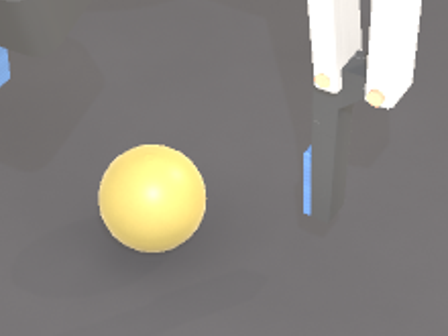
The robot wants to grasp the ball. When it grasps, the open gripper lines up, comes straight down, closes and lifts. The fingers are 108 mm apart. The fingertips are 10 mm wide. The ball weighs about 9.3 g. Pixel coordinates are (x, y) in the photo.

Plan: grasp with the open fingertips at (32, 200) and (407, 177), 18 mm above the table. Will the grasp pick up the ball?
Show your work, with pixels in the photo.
Way in: clear.
The fingers overlap it by 13 mm from their tips.
Width at the pads: 29 mm
Once gripped, the pads press on it about 10° from head-on.
Weight: about 9.3 g
Center of mass: (152, 198), 1 mm horizontally from the middle of where it's gripped
The pads can hold that.
Answer: Yes
